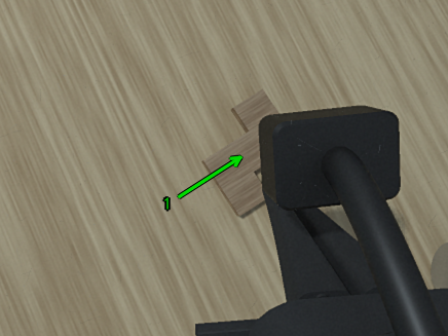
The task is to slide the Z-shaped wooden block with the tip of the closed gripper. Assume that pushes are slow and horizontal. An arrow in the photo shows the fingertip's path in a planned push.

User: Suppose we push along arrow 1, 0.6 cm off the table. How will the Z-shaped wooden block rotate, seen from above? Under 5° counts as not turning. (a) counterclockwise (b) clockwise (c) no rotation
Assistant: c
